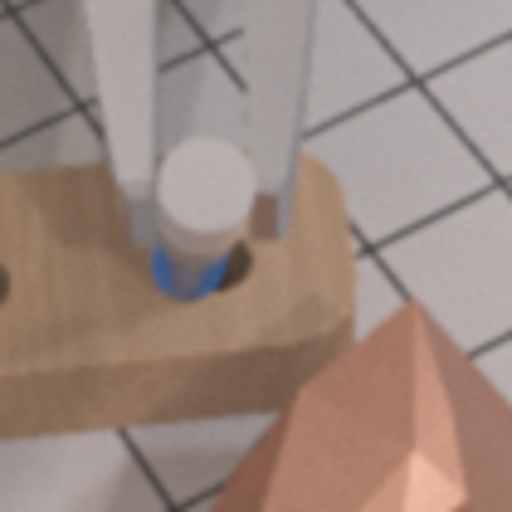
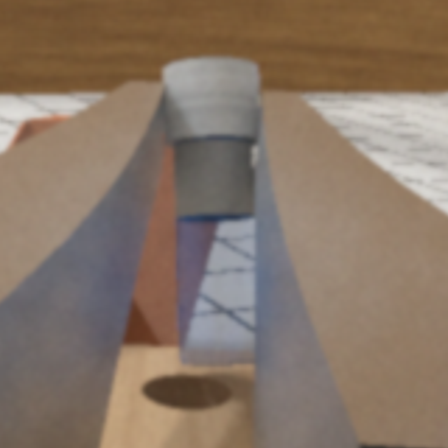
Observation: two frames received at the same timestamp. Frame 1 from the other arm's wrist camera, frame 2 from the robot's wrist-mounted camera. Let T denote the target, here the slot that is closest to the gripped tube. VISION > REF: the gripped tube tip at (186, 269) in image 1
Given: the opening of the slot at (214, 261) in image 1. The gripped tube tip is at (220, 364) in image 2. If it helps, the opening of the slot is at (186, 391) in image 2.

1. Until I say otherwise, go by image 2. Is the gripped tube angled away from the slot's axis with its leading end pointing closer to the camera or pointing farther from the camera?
Closer
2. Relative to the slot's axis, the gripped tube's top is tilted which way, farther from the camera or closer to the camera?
Farther
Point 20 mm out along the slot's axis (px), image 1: (209, 175)
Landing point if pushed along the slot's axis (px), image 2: (218, 384)
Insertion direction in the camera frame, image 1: [0.05, 0.48, 0.88]
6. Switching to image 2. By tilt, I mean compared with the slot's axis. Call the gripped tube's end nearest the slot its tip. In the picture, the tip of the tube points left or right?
right
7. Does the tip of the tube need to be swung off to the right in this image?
No.
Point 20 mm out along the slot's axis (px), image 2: (196, 236)
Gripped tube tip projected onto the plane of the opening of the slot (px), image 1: (187, 279)
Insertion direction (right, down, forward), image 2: [-0.07, 0.97, 0.22]
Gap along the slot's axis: 2.7 mm
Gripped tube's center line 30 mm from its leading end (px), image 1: (201, 205)
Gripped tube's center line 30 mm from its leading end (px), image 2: (212, 131)
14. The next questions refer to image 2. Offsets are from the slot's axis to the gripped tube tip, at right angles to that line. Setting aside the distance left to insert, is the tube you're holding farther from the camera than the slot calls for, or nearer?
Farther
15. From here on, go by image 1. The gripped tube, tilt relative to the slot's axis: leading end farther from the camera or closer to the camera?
Farther
